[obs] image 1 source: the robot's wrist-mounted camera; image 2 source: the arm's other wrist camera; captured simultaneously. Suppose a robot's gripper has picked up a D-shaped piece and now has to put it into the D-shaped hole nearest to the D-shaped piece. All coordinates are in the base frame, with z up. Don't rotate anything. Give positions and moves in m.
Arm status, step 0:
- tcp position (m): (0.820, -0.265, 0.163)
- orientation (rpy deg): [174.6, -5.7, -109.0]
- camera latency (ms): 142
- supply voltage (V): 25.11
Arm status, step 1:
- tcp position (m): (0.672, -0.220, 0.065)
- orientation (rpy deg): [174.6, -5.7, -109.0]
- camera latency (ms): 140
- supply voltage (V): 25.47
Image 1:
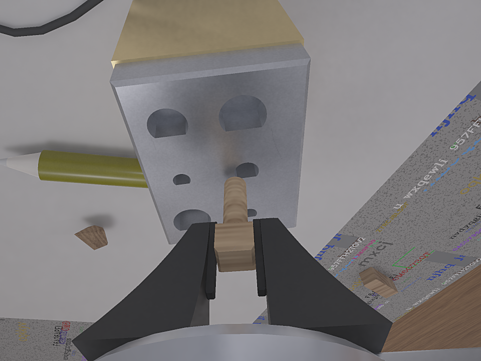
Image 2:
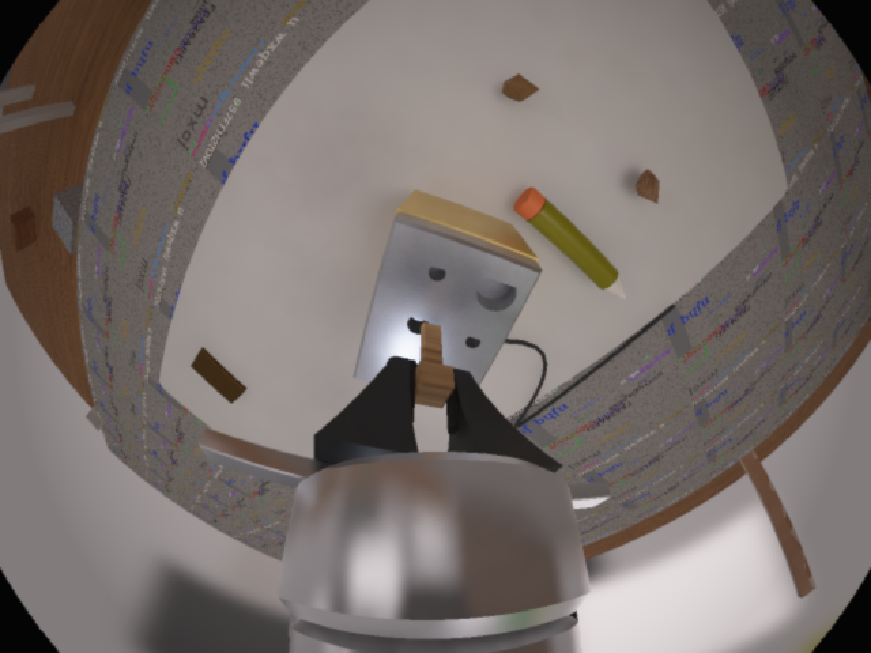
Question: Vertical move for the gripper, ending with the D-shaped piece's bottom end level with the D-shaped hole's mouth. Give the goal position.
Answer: (0.672, -0.220, 0.061)
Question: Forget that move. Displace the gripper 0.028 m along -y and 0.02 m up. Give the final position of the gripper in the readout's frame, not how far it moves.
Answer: (0.672, -0.248, 0.085)
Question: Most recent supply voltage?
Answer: 25.47 V
